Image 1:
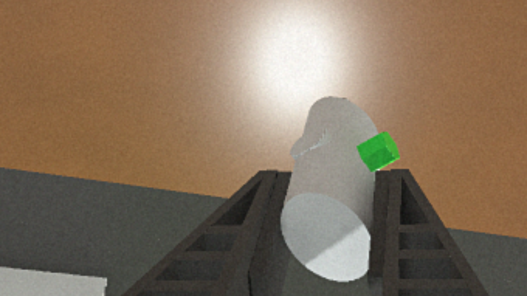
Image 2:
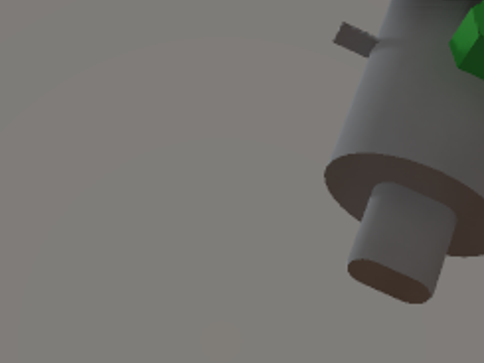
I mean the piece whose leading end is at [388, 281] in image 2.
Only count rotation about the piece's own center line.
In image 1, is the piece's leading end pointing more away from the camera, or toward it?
Away
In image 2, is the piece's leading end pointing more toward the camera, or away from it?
Toward
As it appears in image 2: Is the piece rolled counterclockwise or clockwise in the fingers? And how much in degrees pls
Clockwise, 31.2°
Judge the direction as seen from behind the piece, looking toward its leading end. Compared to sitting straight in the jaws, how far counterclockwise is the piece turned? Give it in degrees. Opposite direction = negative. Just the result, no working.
+31.2
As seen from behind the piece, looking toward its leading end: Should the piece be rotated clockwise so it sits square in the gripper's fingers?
Yes
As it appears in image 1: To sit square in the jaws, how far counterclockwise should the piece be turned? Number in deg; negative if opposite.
-31.2
